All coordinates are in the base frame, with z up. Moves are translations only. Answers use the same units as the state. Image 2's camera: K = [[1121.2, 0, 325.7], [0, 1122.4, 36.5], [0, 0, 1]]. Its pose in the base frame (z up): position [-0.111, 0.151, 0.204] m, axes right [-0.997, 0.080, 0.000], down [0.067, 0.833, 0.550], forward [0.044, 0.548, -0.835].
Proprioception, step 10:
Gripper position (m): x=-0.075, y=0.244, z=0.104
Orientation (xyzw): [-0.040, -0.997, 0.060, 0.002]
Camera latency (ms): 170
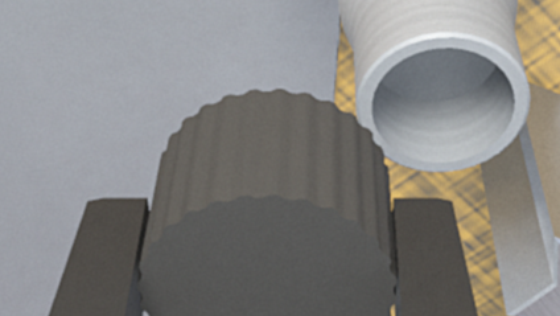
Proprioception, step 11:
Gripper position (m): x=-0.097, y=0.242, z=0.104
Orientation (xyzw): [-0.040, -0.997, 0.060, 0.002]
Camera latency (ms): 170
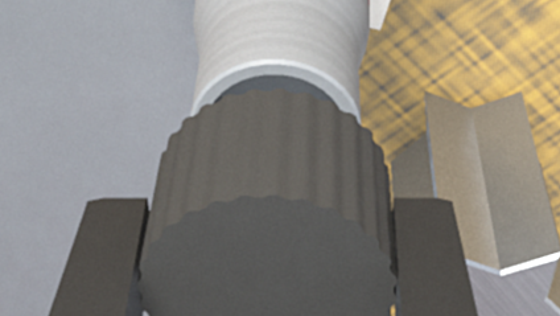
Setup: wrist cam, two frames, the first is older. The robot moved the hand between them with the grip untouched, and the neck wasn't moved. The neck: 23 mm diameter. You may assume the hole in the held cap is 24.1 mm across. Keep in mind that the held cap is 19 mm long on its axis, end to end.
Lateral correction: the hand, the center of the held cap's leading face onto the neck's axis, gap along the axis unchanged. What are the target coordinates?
x=-0.097, y=0.242, z=0.104
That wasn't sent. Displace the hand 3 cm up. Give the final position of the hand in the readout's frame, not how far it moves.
x=-0.097, y=0.242, z=0.134
